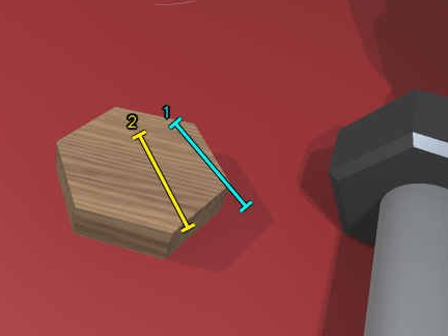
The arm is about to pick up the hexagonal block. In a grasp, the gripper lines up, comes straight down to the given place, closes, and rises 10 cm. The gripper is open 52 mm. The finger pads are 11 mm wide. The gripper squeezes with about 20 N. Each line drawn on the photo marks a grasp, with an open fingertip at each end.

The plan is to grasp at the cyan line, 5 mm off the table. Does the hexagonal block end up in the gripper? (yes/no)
no
